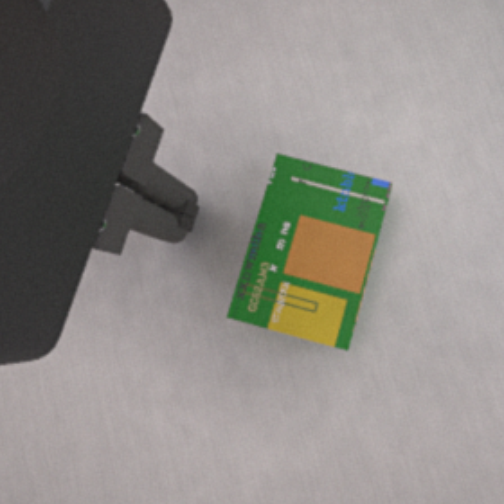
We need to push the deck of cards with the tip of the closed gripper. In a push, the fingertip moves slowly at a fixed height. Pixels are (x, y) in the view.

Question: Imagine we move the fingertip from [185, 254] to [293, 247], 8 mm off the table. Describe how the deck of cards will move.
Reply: It slides along with almost no turn.
